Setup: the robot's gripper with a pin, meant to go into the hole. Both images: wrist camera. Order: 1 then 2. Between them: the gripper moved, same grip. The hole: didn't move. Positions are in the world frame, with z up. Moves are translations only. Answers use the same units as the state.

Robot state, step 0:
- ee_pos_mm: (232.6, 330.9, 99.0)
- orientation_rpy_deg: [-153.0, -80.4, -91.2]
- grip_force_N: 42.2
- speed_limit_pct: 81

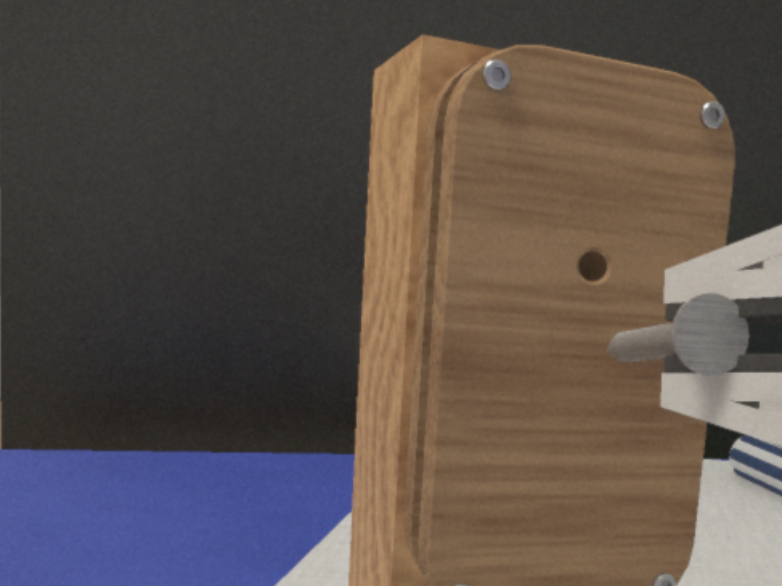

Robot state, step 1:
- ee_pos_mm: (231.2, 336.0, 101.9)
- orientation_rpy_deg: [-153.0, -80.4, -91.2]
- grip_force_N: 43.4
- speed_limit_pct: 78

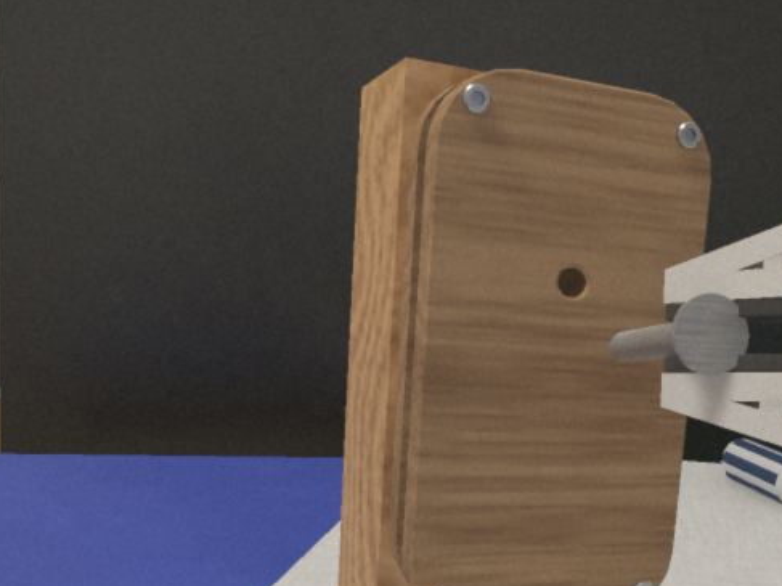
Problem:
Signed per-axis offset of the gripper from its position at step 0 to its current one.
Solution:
(-1.4, 5.1, 2.9)

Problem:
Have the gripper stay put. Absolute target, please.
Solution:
(231.2, 336.0, 101.9)

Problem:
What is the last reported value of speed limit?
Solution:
78%
